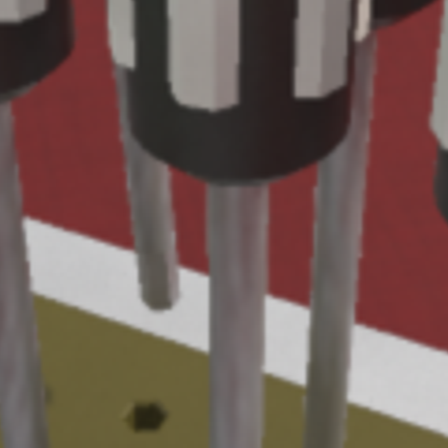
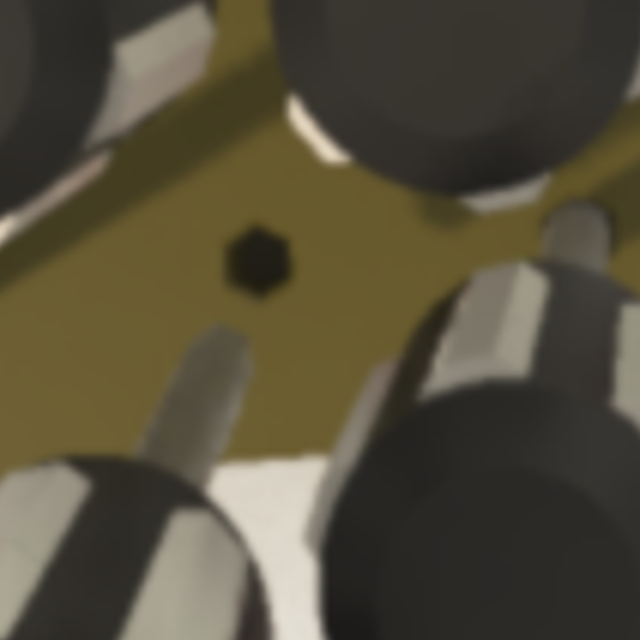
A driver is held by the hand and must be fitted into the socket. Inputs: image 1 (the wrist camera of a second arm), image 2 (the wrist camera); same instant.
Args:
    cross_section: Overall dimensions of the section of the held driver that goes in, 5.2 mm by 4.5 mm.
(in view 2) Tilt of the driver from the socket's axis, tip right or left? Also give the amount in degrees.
3.3° left
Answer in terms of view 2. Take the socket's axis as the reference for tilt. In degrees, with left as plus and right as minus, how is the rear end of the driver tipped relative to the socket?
-3.3°
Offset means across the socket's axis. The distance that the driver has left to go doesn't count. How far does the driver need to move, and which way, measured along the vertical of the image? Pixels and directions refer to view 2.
4 mm toward the top
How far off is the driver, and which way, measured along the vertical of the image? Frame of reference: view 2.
4 mm toward the bottom
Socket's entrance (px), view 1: x=145, y=415
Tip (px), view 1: x=161, y=301
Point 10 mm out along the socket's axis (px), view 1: x=142, y=363
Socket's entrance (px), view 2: x=260, y=261
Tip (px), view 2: x=221, y=357
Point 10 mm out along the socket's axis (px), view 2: x=243, y=281
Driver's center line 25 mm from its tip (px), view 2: x=192, y=423
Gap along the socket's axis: 18 mm
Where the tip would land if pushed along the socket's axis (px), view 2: x=252, y=315
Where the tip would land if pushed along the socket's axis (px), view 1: x=164, y=397
